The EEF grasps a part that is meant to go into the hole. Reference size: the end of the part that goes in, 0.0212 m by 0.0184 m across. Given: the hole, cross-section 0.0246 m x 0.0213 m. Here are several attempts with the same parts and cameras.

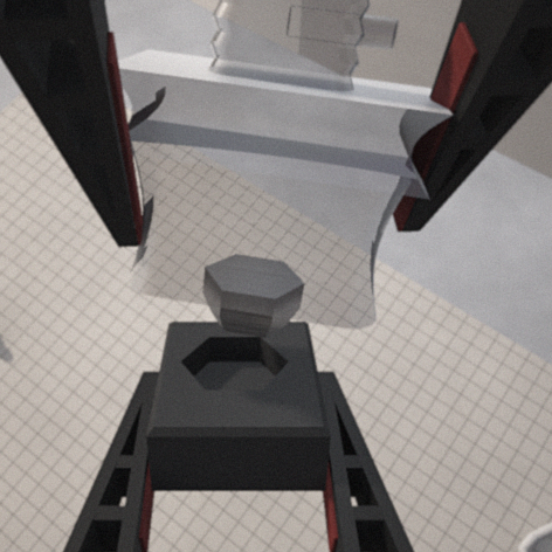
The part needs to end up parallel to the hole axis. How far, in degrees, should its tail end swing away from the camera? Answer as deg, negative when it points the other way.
-0.1
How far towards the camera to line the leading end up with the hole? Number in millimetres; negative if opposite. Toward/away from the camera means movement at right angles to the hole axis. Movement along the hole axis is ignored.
0

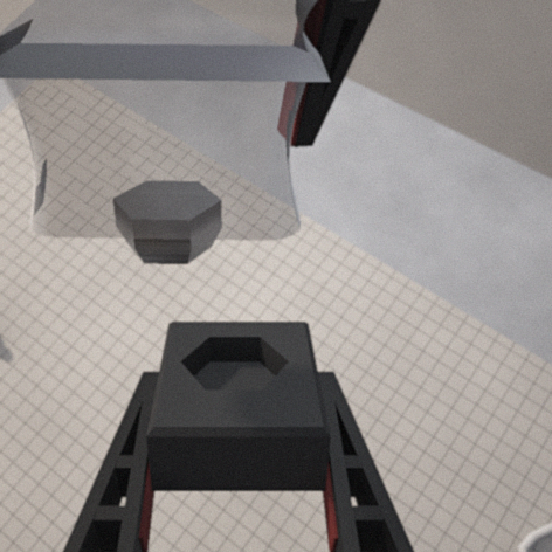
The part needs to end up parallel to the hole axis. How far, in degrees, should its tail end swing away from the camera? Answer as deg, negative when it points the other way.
4.8

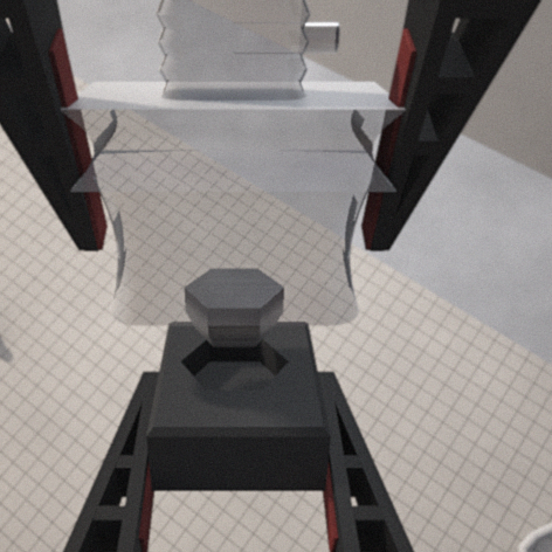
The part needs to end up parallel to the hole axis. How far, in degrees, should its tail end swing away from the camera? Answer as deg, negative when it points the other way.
0.0
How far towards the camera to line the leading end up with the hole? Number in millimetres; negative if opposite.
0
